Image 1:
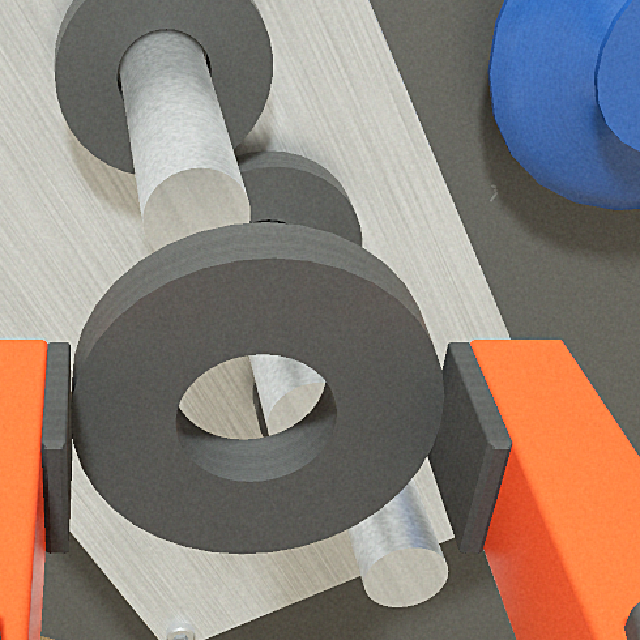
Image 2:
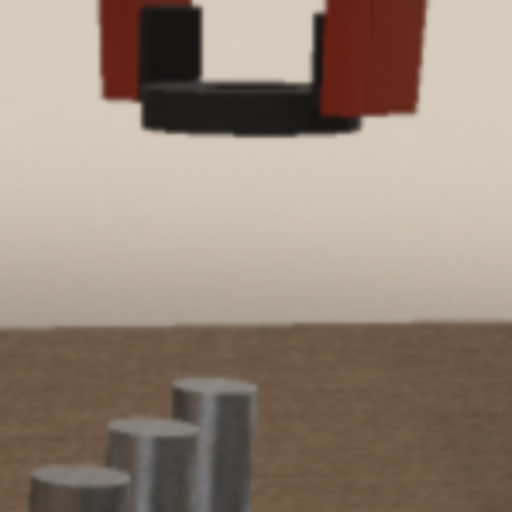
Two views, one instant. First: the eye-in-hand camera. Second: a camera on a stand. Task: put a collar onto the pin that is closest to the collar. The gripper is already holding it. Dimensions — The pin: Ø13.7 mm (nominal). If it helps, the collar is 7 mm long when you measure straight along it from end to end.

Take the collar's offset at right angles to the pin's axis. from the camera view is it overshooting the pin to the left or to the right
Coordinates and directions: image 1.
to the right

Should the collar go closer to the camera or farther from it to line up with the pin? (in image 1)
Farther

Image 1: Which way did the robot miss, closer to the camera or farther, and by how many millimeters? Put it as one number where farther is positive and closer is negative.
-3.7 mm

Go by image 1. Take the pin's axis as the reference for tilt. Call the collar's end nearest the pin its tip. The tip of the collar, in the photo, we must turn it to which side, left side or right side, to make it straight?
left

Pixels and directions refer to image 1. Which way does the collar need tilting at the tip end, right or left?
Left

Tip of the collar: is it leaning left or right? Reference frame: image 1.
Right.
